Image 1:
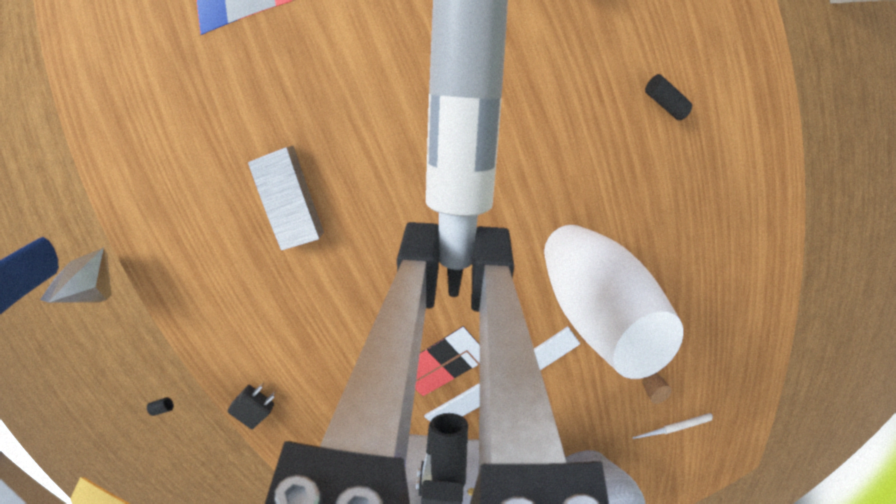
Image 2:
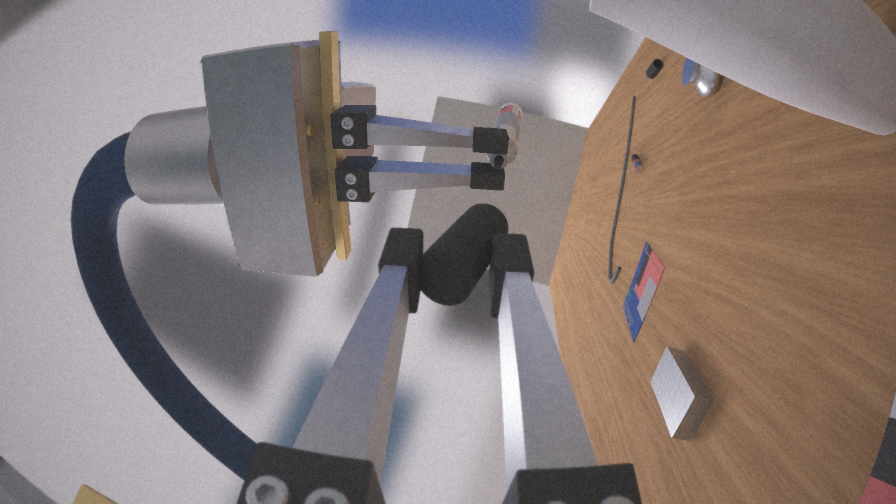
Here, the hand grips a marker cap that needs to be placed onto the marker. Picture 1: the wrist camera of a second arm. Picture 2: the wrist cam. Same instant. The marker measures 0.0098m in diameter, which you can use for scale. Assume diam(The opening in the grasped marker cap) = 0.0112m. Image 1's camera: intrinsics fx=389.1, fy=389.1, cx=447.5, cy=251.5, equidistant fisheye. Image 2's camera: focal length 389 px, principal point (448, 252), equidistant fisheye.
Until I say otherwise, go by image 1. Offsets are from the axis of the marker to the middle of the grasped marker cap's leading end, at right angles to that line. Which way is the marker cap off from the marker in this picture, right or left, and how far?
Right, 1.4 mm
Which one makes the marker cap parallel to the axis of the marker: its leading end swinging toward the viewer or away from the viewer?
Toward
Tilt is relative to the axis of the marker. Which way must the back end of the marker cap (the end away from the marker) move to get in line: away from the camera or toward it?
Away from the camera
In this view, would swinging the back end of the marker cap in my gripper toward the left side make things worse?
No
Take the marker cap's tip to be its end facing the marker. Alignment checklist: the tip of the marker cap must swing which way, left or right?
right
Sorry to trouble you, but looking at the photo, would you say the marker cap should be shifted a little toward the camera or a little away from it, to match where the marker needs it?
toward
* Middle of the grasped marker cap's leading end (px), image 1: (448, 424)
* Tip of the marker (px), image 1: (453, 294)
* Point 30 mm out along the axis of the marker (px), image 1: (448, 371)
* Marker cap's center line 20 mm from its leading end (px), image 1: (448, 459)
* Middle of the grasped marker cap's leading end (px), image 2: (485, 225)
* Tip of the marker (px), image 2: (497, 167)
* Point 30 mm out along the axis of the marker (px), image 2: (490, 192)
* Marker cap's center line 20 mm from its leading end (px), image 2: (462, 254)
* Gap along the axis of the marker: 60.4 mm
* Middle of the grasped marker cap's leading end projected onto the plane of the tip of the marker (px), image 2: (500, 164)
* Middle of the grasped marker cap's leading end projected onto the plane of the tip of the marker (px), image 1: (458, 292)
